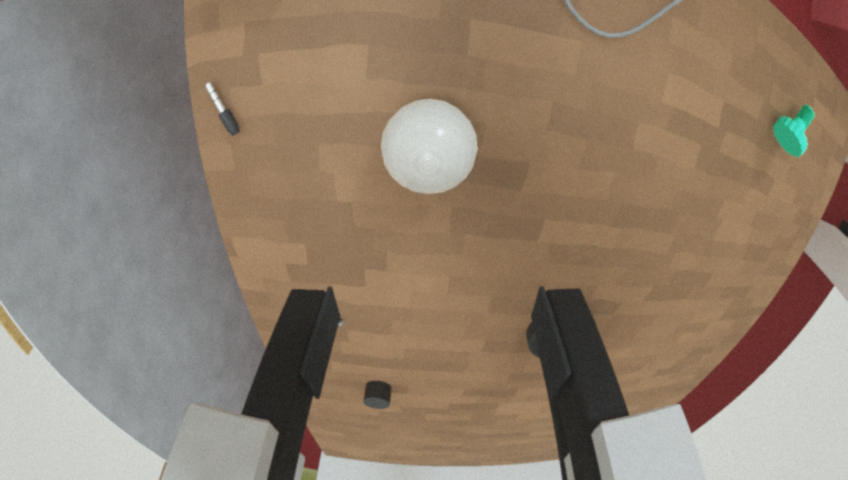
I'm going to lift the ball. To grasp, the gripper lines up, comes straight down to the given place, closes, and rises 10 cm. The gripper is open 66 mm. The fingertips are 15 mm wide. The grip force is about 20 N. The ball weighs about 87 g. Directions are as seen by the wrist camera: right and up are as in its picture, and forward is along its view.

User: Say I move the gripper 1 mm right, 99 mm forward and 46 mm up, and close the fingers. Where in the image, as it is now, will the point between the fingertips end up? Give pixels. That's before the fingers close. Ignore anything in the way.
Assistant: (431, 199)

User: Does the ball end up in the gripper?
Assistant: No.
